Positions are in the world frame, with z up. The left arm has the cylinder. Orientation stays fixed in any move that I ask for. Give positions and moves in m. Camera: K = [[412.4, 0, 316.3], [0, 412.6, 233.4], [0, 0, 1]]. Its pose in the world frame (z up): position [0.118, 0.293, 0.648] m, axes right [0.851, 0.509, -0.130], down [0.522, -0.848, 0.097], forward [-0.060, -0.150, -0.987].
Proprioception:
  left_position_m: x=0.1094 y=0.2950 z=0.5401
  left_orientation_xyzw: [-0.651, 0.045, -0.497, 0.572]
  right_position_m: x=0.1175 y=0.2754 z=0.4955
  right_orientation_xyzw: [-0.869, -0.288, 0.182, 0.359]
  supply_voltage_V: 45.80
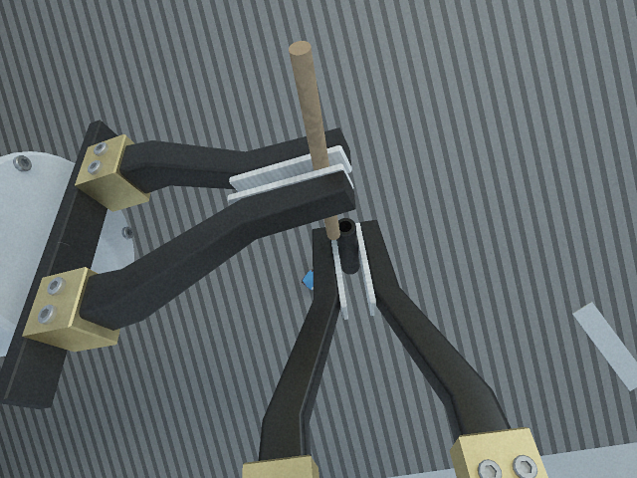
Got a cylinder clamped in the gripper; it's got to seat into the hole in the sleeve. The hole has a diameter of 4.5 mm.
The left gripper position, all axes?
x=0.1094 y=0.2950 z=0.5401
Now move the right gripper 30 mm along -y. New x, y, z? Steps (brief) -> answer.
Now at x=0.1175 y=0.2754 z=0.4955
Move by x=0.0000 y=-0.0300 z=0.0000
x: 0.1175 + 0.0000 = 0.1175
y: 0.2754 - 0.0300 = 0.2454
z: 0.4955 + 0.0000 = 0.4955
Answer: x=0.1175 y=0.2454 z=0.4955
